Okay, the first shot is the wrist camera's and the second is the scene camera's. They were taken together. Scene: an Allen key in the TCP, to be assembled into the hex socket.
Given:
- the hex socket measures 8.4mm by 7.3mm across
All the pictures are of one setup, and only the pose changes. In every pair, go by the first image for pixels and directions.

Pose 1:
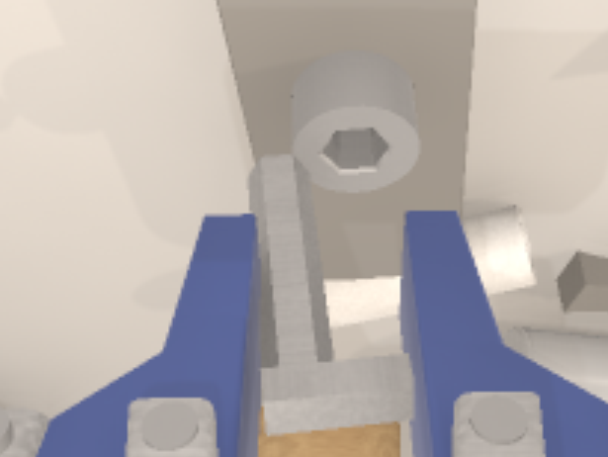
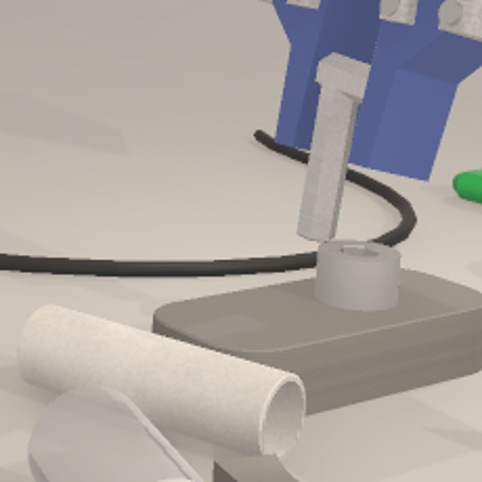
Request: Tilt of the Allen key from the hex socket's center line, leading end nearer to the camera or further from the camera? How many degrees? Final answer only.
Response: 3° further
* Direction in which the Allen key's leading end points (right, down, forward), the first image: [-0.11, -0.79, 0.60]
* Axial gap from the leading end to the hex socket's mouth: 0.5 mm

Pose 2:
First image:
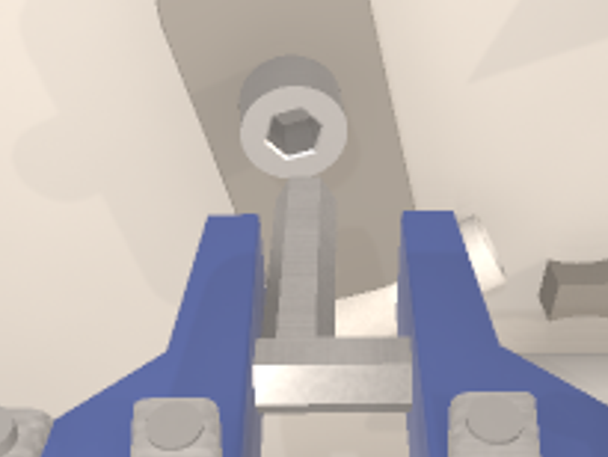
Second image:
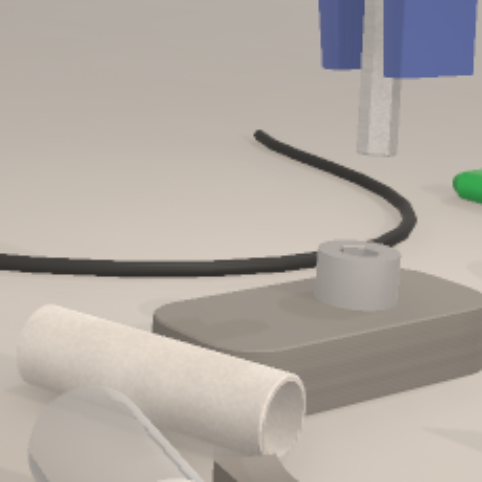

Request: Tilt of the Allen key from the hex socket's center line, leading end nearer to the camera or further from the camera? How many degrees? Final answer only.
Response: 3° further
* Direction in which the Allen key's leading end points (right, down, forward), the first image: [0.01, -0.62, 0.79]
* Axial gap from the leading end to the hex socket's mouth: 18.6 mm

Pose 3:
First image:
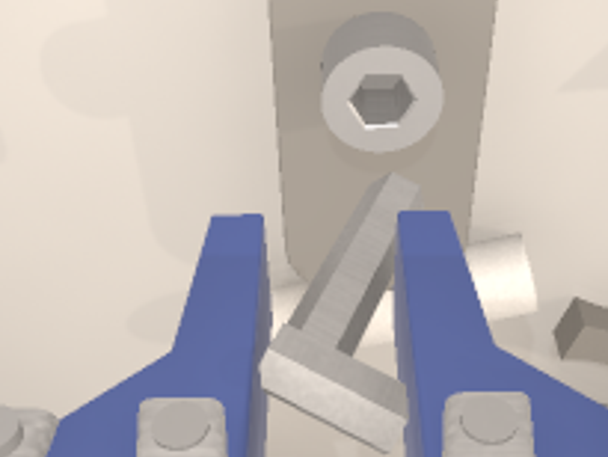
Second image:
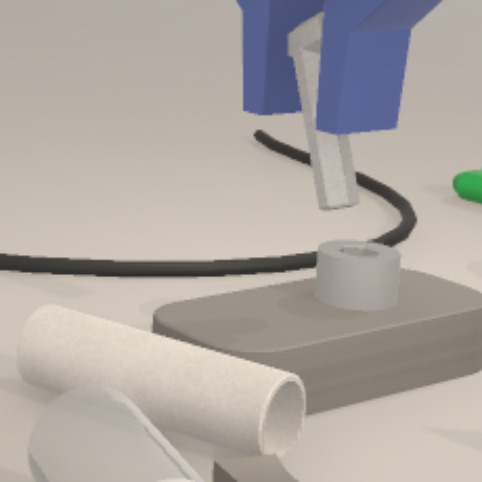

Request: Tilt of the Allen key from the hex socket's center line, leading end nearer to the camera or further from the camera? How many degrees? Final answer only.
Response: 5° further
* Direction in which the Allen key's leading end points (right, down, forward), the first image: [0.36, -0.61, 0.70]
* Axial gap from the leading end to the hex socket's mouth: 9.5 mm
